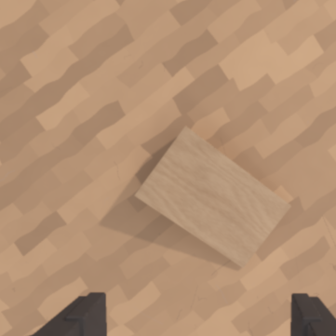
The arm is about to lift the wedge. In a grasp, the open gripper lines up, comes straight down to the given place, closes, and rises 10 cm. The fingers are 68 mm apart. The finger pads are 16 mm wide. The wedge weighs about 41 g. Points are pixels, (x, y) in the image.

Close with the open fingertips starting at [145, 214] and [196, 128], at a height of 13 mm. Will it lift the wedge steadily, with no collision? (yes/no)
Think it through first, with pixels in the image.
Way in: clear.
The fingers overlap it by 10 mm from their tips.
Width at the pads: 57 mm
Once gripped, the pads press on it head-on.
Weight: about 41 g
Center of mass: [202, 189], 26 mm horizontally from the middle of where it's gripped
The pads can hold that.
Answer: yes
